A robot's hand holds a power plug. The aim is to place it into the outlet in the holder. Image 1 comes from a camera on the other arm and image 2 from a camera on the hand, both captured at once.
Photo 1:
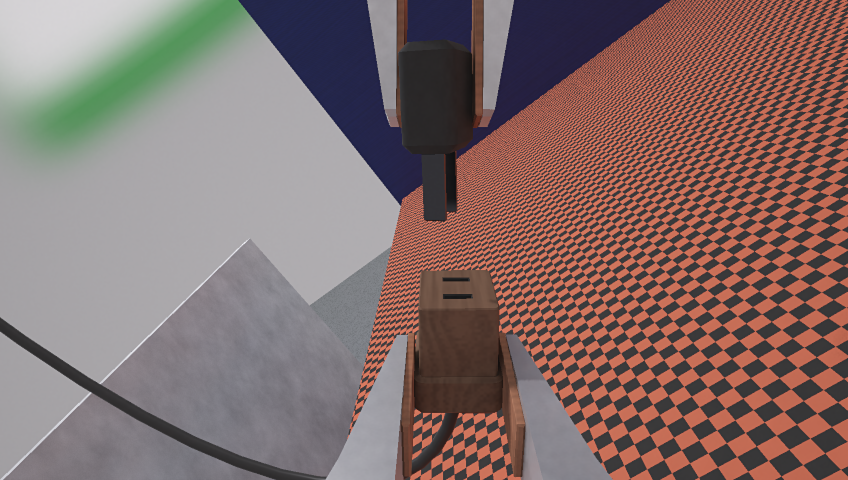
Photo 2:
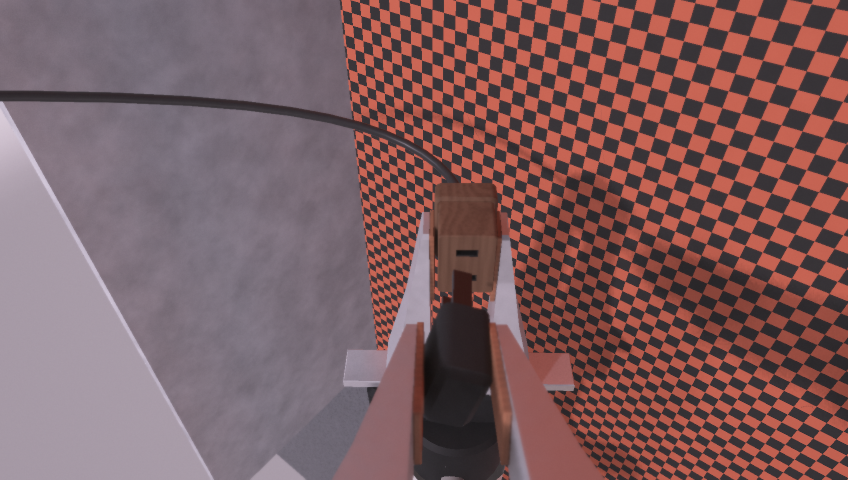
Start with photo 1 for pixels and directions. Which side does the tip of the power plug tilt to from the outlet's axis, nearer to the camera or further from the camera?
Nearer
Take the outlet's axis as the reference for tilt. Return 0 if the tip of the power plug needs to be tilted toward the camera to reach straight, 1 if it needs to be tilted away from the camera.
1
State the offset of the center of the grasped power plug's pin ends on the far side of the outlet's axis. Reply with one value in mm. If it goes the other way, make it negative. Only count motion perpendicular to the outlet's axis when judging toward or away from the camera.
+9
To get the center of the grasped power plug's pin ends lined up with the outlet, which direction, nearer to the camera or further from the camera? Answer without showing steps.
Nearer
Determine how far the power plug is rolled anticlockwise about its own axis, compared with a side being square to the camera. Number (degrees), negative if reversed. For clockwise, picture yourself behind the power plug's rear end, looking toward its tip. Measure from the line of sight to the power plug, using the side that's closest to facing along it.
-16
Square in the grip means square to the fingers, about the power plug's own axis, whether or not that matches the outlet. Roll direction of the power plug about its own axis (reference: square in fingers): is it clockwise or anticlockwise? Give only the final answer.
Clockwise
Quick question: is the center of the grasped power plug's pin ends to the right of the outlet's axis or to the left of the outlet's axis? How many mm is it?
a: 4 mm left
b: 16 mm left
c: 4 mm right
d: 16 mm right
a
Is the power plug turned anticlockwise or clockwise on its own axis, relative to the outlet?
Clockwise
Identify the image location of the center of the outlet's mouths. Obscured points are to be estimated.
(456, 287)
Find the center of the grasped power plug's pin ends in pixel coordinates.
(441, 216)
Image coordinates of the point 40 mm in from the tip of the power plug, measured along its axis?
(437, 72)
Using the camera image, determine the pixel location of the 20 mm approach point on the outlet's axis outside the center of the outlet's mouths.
(457, 219)
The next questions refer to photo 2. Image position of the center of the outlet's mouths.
(466, 265)
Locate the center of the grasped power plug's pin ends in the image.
(456, 285)
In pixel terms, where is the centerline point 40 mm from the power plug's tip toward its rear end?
(454, 381)
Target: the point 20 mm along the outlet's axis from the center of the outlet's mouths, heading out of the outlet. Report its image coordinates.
(468, 306)
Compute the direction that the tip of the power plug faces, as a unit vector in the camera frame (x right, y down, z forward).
[0.06, -0.62, 0.78]
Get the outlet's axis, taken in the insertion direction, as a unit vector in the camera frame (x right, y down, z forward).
[0.03, -0.67, 0.74]
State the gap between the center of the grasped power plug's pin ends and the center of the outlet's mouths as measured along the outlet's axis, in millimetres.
19 mm
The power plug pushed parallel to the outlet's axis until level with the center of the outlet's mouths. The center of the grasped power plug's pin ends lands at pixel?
(455, 248)
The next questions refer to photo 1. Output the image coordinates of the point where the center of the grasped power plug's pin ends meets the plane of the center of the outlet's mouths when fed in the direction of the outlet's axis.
(441, 276)
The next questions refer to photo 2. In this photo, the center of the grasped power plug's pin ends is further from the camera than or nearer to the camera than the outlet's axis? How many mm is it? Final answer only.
Nearer, 9 mm
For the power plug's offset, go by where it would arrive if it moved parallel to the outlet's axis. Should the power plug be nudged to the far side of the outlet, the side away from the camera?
Yes
